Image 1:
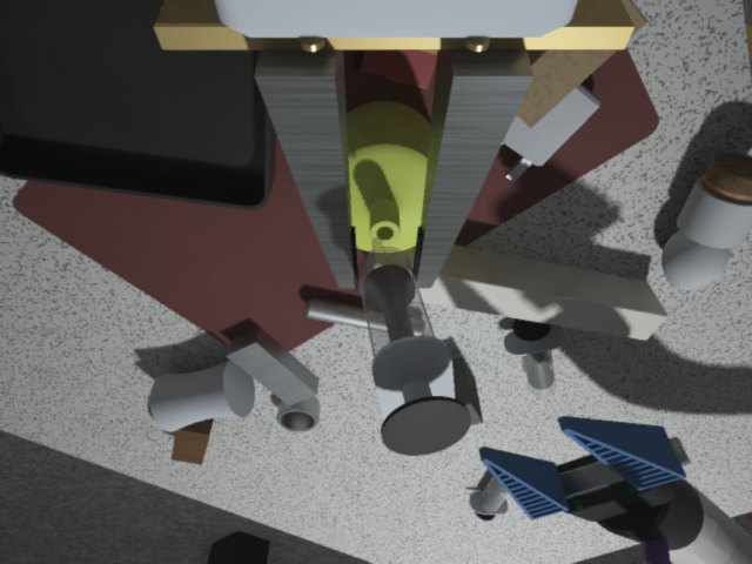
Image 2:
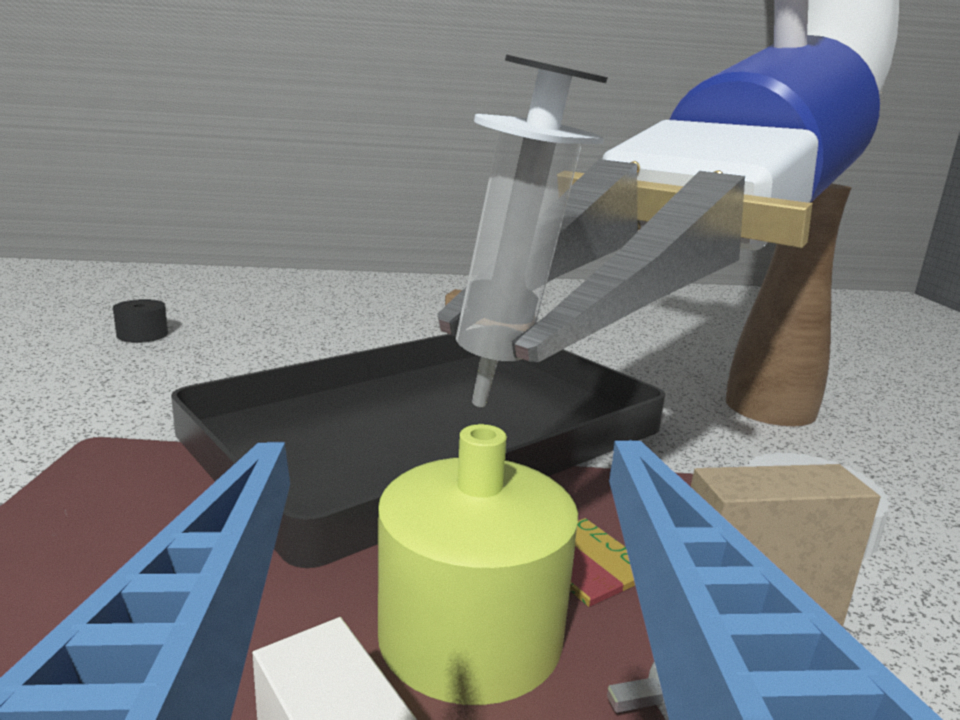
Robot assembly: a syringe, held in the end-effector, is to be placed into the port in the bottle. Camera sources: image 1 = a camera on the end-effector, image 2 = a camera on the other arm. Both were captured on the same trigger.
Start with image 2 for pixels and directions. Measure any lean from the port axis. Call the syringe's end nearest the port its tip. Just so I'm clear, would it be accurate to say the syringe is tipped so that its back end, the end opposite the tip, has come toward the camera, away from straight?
Yes

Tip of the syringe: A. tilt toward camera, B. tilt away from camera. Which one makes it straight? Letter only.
A

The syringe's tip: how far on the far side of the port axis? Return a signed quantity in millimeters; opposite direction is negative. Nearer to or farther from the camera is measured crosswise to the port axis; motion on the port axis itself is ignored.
4.1

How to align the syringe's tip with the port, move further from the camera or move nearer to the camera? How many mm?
Nearer, 4.1 mm

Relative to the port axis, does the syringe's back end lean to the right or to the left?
Right

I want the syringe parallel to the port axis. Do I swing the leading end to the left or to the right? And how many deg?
Right, 9 degrees
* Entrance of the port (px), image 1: (385, 233)
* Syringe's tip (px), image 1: (376, 241)
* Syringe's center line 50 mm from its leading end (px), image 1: (396, 317)
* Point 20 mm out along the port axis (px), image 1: (385, 261)
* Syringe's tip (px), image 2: (478, 403)
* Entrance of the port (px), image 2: (483, 434)
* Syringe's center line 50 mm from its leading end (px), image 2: (515, 247)
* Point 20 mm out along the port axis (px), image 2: (487, 373)
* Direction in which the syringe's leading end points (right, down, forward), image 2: [-0.20, 0.90, 0.39]
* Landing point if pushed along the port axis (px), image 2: (477, 428)
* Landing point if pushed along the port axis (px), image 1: (376, 230)
